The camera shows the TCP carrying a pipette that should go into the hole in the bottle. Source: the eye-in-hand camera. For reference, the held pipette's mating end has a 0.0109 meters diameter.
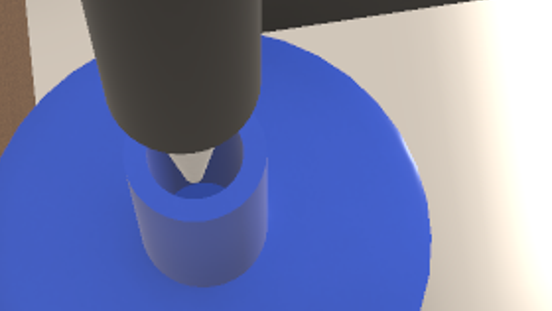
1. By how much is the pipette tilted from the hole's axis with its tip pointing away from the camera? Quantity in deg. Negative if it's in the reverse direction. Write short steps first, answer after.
If it were straight, the pipette would be seen about 19° from end-on
It's seen about 19° from end-on
Its tail end leans 19 - 19 = 0°
Final answer: 0
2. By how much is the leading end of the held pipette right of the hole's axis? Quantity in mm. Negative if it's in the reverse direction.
-0.4
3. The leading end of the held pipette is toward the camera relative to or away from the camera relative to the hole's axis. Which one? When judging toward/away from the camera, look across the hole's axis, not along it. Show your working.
Tip at [193, 174], hole at [194, 152]
Gap along the axis ≈ 1.4 mm
Pushed straight in, it lands at [194, 177]
Its miss has a component of 25.1 px toward the camera
Scale that way ≈ 7.83 px/mm
Offset = 25.1 / 7.83 = 3.2 mm
Final answer: toward
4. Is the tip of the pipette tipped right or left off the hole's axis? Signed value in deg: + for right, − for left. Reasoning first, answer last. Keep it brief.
Tip at [193, 174]
30 mm back along its center line: [182, 78]
If it were straight, that would be at [181, 78]
The difference has a component of 0.9 px right
At about 9.8 px/mm, that's 0.9 / 9.8 = 0.1 mm
Its tail end leans asin(0.1 / 30) = 0° that way
Final answer: 0
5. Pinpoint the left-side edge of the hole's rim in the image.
[146, 158]
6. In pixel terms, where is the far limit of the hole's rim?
[189, 107]
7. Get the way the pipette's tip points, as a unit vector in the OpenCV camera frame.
[0.02, 0.41, 0.91]
